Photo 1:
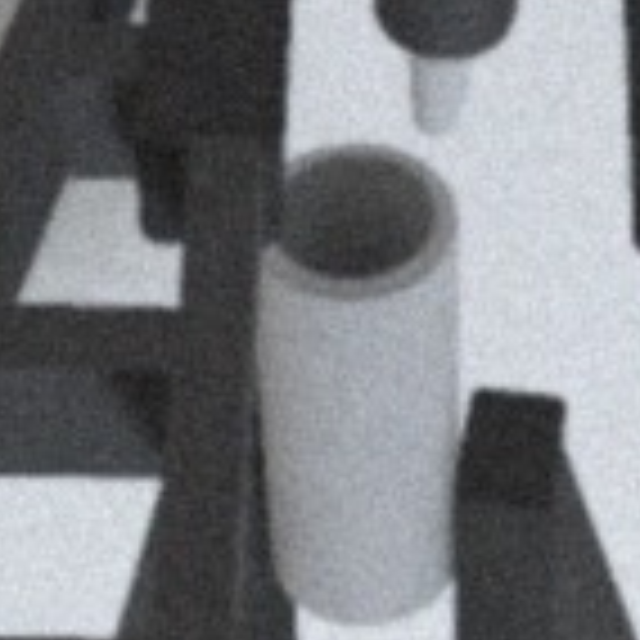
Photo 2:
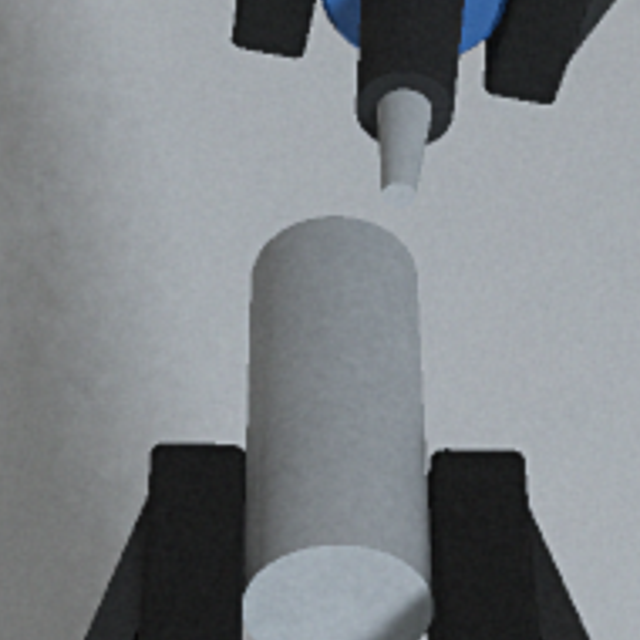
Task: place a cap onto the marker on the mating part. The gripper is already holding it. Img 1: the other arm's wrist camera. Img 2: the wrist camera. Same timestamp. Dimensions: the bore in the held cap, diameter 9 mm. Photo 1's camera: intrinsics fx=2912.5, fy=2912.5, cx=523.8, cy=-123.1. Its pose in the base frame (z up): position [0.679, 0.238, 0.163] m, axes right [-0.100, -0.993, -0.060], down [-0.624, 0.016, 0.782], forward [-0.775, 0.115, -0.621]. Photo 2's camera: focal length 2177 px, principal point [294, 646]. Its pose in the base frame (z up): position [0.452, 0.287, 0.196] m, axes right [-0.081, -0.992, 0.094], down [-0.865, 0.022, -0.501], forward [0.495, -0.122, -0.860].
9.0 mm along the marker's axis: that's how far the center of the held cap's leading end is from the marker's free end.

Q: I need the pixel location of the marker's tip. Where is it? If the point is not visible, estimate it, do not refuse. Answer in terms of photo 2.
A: [398, 195]
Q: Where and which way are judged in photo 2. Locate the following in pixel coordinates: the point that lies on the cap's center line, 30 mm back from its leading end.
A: [337, 609]
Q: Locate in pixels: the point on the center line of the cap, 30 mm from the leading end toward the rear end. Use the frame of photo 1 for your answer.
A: [366, 546]
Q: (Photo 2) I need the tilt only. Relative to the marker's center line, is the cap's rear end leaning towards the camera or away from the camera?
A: Towards
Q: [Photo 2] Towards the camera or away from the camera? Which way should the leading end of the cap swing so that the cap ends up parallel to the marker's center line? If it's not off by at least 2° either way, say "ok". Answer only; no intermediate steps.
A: Towards
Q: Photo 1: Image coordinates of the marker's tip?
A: [435, 118]
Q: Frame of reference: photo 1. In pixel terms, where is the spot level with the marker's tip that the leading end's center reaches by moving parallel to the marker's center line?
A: [358, 111]
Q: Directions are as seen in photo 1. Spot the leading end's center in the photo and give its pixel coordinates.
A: [353, 215]
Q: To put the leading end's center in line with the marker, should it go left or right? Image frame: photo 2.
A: Right
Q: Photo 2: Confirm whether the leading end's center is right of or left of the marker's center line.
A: Left
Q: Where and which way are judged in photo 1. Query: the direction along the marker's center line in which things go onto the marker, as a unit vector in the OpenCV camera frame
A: [0.07, -0.68, -0.73]
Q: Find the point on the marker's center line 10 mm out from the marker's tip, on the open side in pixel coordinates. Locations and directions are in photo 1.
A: [426, 233]
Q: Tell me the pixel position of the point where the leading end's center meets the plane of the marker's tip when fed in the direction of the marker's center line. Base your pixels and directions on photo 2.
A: [342, 188]
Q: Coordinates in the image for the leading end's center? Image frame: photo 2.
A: [334, 279]
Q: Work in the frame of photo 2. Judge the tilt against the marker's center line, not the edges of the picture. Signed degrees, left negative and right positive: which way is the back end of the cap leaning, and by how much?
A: +4°
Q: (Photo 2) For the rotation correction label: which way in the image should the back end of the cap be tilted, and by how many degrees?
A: Left, 4°
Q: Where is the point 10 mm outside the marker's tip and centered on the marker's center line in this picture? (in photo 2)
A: [391, 296]
